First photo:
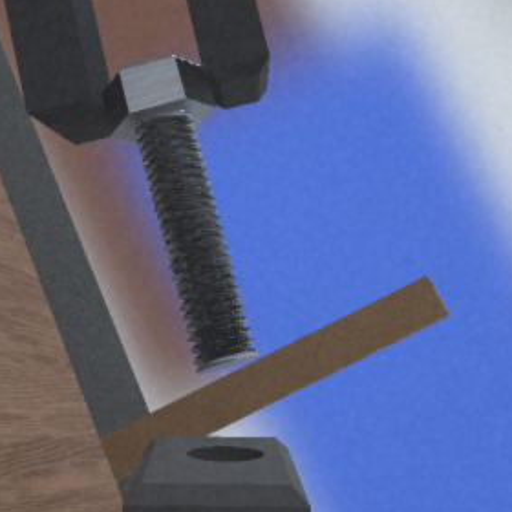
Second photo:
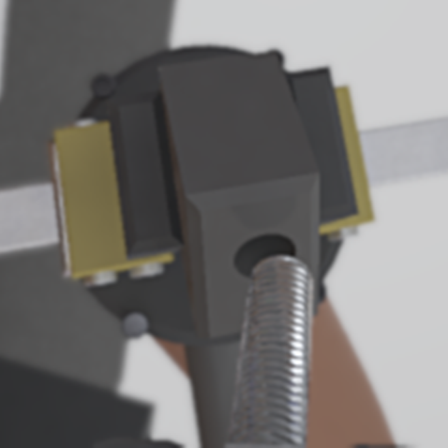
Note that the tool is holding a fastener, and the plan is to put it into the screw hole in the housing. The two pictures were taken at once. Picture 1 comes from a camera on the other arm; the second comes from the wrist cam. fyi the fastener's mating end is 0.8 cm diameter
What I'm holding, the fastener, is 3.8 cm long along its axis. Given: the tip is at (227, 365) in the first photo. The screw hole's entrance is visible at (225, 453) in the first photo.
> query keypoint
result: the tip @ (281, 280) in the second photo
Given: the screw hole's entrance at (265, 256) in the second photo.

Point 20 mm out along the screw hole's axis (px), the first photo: (225, 270)
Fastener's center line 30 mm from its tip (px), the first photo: (165, 133)
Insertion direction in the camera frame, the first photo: [-0.01, 0.99, -0.16]
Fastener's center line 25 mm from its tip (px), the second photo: (268, 440)
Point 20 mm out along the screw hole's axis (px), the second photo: (300, 385)
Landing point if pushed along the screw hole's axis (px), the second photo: (266, 227)
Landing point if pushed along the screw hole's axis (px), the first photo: (227, 444)

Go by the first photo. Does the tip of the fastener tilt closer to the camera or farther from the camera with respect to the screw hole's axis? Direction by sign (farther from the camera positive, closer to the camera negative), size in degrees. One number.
-11

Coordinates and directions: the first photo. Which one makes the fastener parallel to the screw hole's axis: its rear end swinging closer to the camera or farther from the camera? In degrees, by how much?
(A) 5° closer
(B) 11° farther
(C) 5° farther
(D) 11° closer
D

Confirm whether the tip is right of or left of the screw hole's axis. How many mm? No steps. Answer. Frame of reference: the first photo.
0 mm

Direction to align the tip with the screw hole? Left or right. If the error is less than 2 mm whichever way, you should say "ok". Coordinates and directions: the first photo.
ok

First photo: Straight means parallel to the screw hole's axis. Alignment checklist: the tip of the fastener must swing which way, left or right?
left

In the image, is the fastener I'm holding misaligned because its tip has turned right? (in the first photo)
Yes

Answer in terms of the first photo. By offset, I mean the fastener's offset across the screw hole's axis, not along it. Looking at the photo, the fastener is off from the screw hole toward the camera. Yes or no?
No

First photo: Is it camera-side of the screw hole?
No.
